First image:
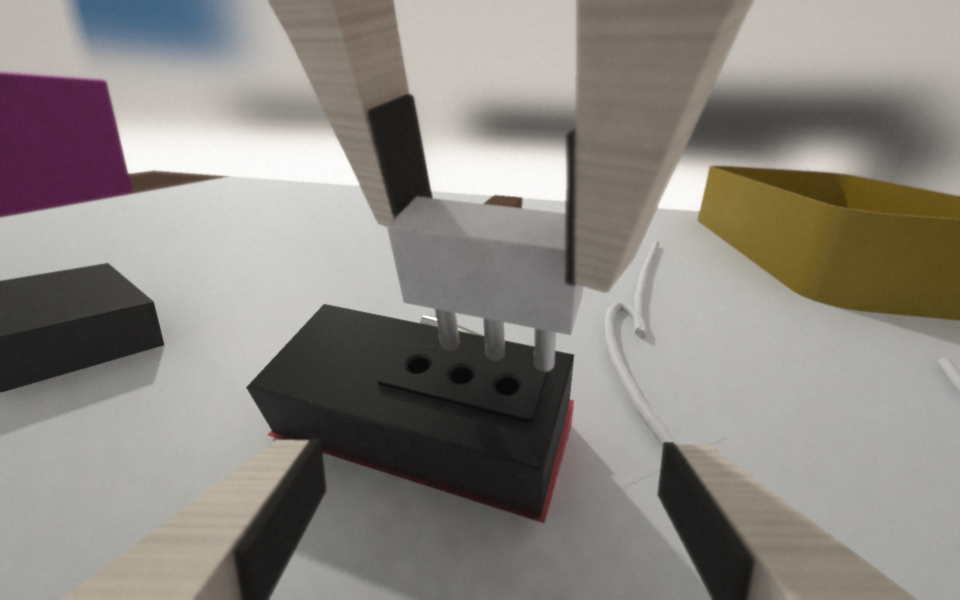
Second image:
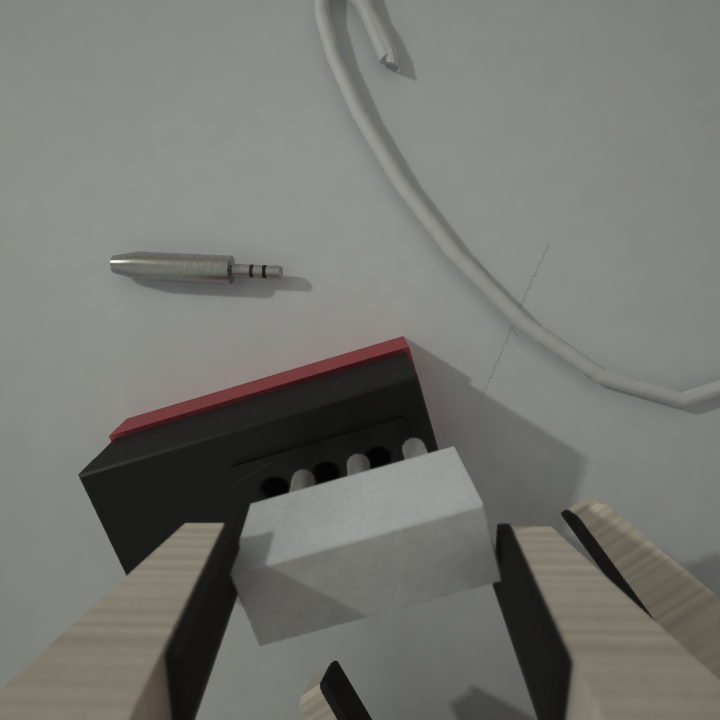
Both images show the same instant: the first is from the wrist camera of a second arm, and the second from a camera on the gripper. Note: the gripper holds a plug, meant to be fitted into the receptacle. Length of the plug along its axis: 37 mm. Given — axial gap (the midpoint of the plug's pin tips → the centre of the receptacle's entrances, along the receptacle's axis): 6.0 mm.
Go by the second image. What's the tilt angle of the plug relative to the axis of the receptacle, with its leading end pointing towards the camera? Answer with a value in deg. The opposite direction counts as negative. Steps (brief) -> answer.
If it were straight, the plug would be seen about 26° from end-on
It's seen about 26° from end-on
Its back end leans 26 - 26 = 0°
Answer: 0
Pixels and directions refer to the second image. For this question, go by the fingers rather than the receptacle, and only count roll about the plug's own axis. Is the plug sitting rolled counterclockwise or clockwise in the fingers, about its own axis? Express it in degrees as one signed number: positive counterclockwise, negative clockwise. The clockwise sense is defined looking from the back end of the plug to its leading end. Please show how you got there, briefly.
Across its leading end, its midline runs from (293, 482) to (423, 445)
Square in the fingers, that would run from (290, 465) to (425, 463)
So it's rolled about 16° counterclockwise
Answer: 16
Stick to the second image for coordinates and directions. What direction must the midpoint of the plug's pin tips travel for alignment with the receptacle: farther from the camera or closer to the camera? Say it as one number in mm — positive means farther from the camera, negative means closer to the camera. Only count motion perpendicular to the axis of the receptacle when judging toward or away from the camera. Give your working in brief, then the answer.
The second image: leading end at (358, 464), receptacle at (326, 476)
The first image: leading end at (495, 353), receptacle at (461, 373)
Let g be the gap along the axis, d the offset away from the second image's camera, and s the offset to the right in the second image
s ≈ 6.8 mm
In the second image it looks -2.6 mm out along the axis: 0.46 g + 0.89 d - 0.05 s = -2.6
In the first image it looks 3.6 mm out along the axis: 0.67 g - 0.54 d - 0.51 s = 3.6
Solving: g = 6.0 mm, d = -5.6 mm
Answer: 5.6
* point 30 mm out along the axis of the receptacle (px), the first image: (448, 277)
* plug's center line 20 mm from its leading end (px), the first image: (491, 288)
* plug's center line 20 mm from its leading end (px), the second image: (362, 515)
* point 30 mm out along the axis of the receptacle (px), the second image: (323, 559)
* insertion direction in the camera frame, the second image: [-0.03, -0.25, 0.97]
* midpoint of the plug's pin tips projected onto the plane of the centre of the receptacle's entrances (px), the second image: (357, 451)
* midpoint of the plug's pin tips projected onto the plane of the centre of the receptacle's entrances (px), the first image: (496, 370)
